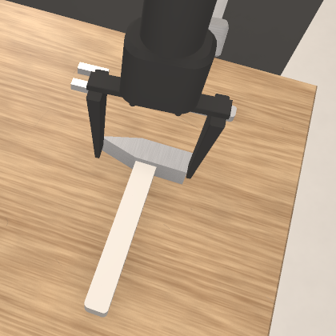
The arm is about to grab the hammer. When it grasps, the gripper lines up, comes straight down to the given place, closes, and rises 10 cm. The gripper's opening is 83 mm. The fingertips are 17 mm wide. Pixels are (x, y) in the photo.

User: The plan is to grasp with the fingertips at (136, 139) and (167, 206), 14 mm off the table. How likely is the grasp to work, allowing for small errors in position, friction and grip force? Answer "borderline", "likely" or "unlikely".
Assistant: borderline
